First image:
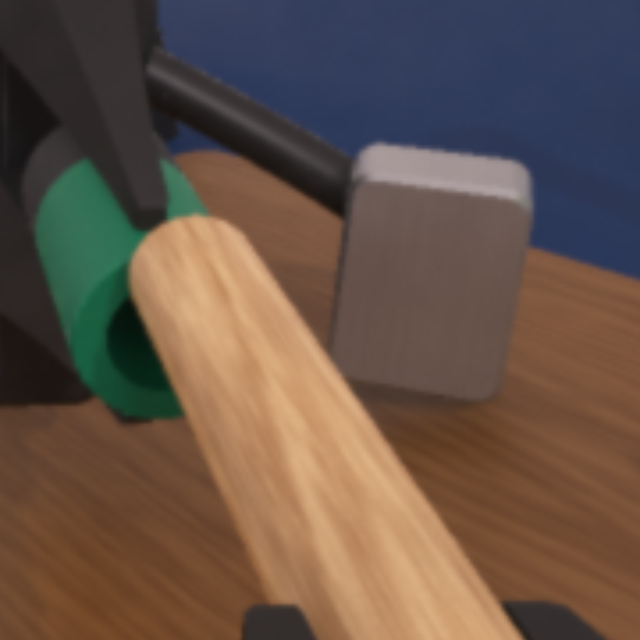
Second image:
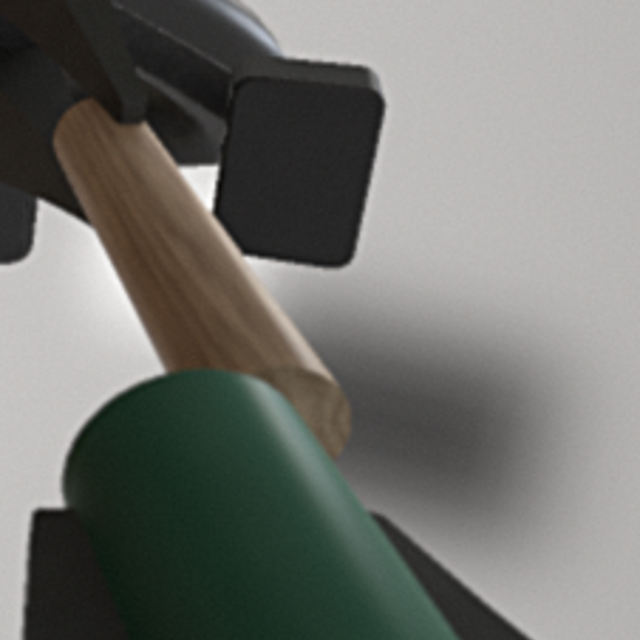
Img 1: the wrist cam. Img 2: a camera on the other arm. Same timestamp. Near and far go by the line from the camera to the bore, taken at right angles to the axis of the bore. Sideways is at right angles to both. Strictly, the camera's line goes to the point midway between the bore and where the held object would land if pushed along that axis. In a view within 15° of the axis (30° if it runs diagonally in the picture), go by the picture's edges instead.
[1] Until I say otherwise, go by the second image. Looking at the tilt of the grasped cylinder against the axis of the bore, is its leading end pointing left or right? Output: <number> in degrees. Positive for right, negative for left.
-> -2
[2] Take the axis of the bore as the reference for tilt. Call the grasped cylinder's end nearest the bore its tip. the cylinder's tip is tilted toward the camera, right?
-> yes
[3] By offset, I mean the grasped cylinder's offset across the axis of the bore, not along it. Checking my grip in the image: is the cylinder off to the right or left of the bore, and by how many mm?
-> Right, 11 mm
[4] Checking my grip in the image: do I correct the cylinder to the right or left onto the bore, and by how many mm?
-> Left, 11 mm
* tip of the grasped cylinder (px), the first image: (192, 274)
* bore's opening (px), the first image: (168, 336)
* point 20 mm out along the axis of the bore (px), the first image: (200, 407)
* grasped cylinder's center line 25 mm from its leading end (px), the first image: (237, 355)
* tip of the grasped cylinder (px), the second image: (276, 429)
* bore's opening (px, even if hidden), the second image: (184, 472)
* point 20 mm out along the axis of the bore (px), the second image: (133, 373)
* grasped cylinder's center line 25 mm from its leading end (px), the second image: (211, 322)
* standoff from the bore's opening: 7 mm
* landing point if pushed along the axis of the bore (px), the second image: (300, 465)
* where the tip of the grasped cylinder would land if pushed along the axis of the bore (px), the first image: (181, 253)
